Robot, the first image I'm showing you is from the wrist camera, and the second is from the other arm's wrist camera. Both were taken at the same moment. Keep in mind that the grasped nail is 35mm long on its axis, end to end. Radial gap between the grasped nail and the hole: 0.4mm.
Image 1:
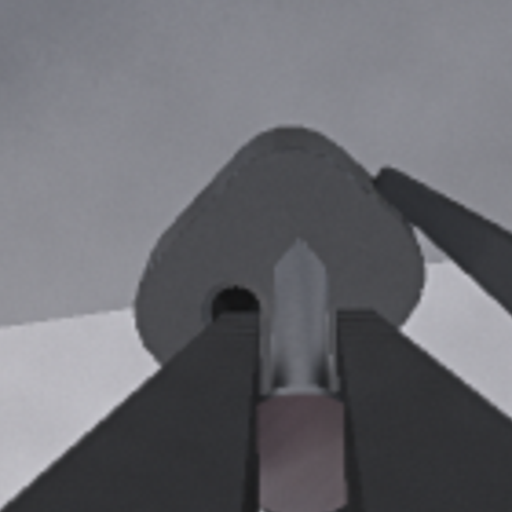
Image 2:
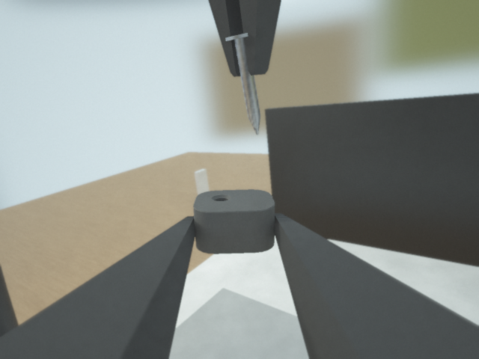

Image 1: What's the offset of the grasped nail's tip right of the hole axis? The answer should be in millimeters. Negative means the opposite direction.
6.9

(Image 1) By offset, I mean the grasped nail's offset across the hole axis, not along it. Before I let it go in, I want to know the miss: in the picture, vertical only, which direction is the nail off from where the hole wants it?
Up

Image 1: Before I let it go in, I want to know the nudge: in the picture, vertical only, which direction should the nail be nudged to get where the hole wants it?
Down

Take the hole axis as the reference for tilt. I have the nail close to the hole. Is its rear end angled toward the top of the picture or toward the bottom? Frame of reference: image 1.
Bottom

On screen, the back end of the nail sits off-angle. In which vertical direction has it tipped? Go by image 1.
Down

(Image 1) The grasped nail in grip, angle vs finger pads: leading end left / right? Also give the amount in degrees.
1 degree right
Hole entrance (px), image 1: [235, 313]
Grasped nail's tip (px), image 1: [299, 241]
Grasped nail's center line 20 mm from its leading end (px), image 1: [300, 349]
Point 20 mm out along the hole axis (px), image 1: [228, 369]
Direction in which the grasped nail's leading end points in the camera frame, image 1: [-0.01, -0.37, 0.93]
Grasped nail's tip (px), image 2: [257, 134]
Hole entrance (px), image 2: [221, 197]
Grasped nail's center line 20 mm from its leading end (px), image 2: [248, 80]
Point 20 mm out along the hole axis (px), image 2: [219, 146]
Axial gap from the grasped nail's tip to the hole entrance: 23.6 mm
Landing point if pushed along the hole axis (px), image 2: [257, 193]
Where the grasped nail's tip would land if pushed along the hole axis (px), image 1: [297, 192]
